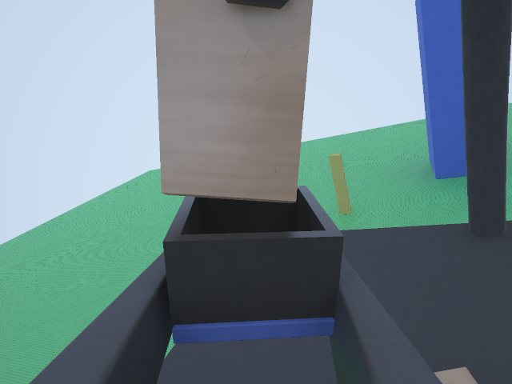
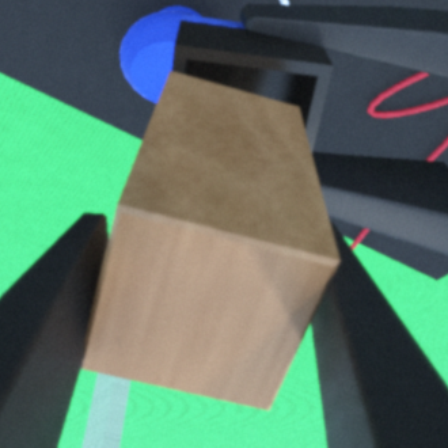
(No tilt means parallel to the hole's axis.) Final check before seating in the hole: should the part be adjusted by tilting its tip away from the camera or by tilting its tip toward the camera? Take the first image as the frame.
It should be adjusted by tilting its tip 2° away from the camera.

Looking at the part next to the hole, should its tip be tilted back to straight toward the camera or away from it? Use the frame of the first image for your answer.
Its tip should be tilted back away from the camera.

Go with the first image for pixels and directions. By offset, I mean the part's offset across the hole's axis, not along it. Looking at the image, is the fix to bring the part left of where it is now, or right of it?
The fix is to bring it right.

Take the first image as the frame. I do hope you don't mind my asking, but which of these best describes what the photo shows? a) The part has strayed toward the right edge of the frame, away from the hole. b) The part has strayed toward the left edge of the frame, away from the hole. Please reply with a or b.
b

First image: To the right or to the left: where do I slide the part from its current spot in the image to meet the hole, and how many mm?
To the right, 4.4 mm

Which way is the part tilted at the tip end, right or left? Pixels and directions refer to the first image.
Left

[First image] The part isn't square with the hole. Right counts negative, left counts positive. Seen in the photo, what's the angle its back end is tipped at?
-3°

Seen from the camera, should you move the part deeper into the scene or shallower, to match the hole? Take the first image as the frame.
Shallower
